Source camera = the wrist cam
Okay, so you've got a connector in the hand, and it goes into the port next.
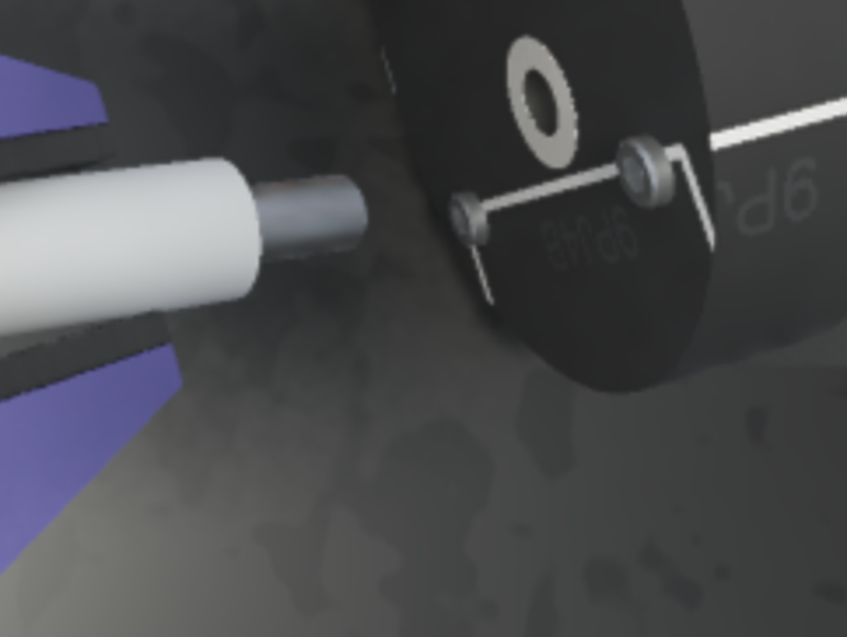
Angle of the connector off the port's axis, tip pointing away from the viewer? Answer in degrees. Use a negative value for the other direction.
16
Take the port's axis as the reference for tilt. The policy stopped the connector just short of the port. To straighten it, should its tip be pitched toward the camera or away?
Its tip should be pitched toward the camera.
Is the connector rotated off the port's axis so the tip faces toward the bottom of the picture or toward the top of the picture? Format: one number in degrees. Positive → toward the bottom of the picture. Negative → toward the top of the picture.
6
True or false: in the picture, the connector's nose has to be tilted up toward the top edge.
True
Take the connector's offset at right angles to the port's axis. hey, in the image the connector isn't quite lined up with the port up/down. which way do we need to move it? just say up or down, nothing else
up
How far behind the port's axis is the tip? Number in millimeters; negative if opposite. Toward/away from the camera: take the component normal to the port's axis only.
-14.9
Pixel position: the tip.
(352, 210)
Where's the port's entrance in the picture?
(540, 102)
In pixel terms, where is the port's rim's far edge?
(526, 106)
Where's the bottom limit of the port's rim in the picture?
(551, 136)
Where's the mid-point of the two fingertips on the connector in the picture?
(122, 236)
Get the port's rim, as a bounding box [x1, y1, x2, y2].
[523, 68, 559, 136]
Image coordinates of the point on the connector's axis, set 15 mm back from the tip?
(173, 235)
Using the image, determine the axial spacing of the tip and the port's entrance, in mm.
23.9 mm
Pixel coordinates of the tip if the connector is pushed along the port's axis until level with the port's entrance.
(639, 134)
